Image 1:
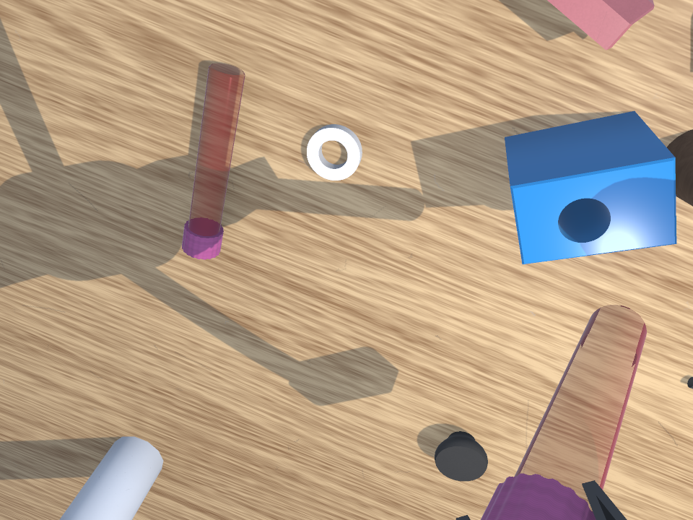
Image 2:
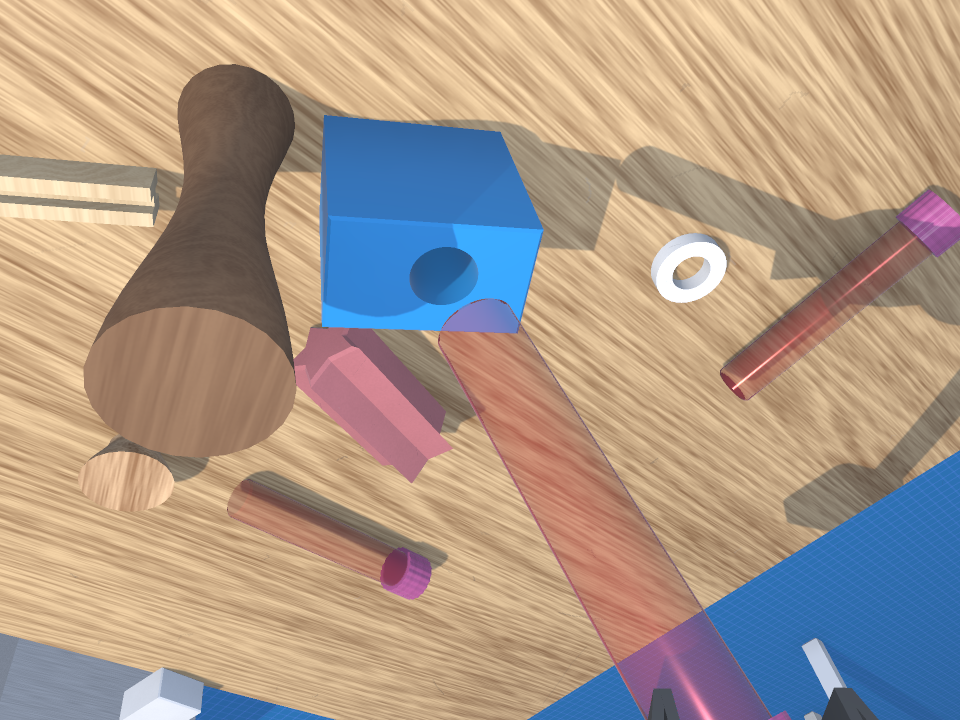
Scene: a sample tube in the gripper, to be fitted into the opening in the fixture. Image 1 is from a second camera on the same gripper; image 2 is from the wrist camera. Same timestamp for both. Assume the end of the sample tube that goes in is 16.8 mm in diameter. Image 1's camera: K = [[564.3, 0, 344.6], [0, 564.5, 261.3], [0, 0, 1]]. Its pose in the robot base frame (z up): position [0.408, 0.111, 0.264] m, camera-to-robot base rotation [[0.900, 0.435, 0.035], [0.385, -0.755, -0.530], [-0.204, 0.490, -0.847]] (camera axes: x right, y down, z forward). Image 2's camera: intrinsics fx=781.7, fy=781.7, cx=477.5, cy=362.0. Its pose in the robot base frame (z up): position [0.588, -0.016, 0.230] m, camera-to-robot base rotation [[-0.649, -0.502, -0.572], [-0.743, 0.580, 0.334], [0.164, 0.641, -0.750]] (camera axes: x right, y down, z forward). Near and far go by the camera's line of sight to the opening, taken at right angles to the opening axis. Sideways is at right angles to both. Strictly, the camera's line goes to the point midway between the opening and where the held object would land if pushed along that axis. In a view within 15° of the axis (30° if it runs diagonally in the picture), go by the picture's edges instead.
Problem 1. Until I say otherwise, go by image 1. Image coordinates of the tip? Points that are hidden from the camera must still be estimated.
[617, 327]
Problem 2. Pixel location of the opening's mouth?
[584, 220]
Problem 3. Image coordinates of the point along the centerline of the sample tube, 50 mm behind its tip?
[584, 414]
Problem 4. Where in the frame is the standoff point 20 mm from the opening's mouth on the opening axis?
[593, 246]
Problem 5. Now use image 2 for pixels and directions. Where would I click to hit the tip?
[473, 324]
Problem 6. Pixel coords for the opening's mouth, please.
[444, 276]
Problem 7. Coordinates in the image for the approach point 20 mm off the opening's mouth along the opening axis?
[454, 322]
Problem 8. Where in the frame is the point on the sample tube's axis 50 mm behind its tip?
[597, 532]
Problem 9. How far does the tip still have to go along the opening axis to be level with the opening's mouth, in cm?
4.4 cm
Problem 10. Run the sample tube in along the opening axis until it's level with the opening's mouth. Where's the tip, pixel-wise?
[445, 217]
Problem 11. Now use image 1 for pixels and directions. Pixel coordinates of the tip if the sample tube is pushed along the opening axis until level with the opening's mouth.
[594, 260]
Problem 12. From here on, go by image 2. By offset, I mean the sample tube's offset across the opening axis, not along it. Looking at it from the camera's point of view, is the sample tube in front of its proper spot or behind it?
front
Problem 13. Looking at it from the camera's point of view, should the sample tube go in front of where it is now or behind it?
behind
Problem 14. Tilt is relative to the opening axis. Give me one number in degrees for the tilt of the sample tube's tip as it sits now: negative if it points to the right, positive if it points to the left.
+14°
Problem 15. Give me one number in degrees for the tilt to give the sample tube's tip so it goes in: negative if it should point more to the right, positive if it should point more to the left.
-14°
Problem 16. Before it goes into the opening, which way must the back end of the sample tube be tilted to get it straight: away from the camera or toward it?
The back end must be tilted 17° toward the camera.
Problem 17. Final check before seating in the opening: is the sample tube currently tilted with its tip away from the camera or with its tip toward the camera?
It is tilted with its tip 17° toward the camera.
